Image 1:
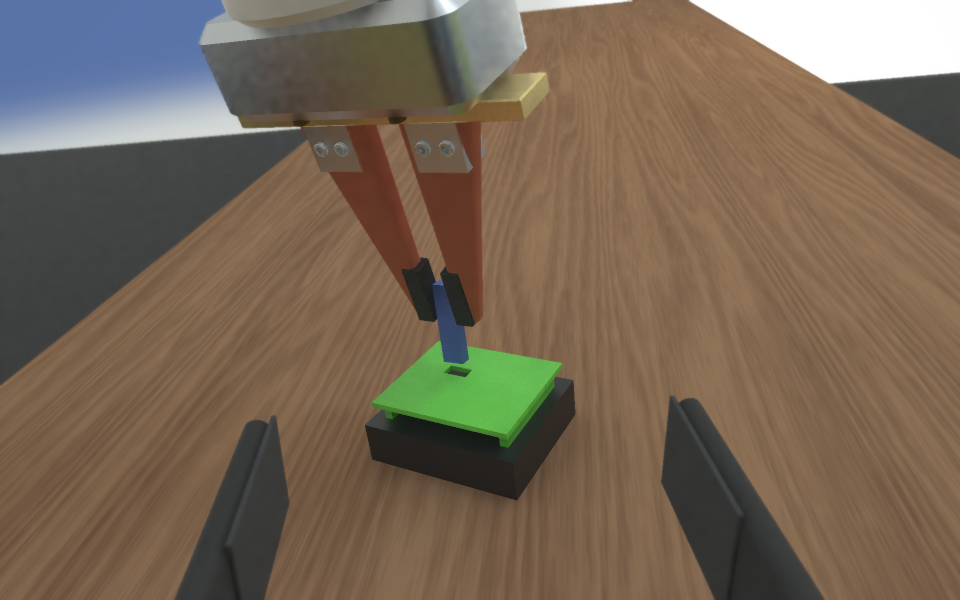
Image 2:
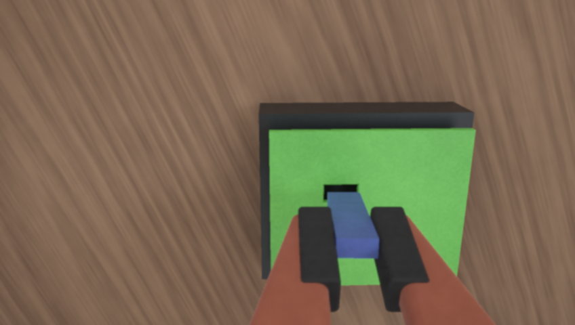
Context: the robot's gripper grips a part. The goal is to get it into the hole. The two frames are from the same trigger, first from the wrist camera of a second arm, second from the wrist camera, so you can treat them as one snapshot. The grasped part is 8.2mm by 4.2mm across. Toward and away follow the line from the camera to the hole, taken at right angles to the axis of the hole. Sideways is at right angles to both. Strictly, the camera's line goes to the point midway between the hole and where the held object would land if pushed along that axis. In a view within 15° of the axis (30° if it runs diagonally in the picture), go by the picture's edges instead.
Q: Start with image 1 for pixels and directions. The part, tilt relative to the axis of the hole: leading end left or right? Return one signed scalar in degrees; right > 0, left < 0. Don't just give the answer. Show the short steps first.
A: Leading end at [456, 360]
20 mm back along its center line: [448, 309]
If it were straight, that would be at [449, 311]
The difference has a component of 0.3 px left
At about 2.84 px/mm, that's 0.3 / 2.84 = 0.1 mm
Its tail end leans asin(0.1 / 20) = 0° that way
So: 0
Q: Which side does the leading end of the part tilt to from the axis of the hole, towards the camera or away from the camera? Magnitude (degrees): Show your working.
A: If it were straight, the part would be seen about 60° from end-on
It's seen about 65° from end-on
Its tail end leans 65 - 60 = 5° away from the camera, so its leading end points towards the camera
So: Towards, 5 deg
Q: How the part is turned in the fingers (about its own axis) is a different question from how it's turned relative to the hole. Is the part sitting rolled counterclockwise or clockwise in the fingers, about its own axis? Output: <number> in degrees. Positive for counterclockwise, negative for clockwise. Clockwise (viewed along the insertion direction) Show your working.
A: Across its leading end, its midline runs from [446, 359] to [466, 361]
Square in the fingers, that would run from [446, 359] to [466, 361]
So it's rolled about 0°
So: 0
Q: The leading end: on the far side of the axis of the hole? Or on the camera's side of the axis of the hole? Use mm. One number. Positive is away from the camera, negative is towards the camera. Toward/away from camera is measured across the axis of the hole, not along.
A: 0.0
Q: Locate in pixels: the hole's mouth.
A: [457, 371]
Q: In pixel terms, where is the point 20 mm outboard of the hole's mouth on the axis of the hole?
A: [451, 323]
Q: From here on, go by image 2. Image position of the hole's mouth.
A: [341, 193]
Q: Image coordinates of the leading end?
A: [343, 200]
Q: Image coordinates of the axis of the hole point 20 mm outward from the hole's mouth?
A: [353, 227]
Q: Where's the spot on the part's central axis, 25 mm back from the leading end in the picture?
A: [354, 238]
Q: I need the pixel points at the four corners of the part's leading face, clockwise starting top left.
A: [327, 192], [359, 192], [359, 208], [327, 207]
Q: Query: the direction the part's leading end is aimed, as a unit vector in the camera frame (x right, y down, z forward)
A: [0.02, -0.24, 0.97]
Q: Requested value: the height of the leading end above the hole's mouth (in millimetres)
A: 4.5 mm
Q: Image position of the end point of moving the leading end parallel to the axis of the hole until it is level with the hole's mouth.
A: [340, 193]
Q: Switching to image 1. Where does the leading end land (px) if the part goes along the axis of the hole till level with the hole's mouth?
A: [457, 370]
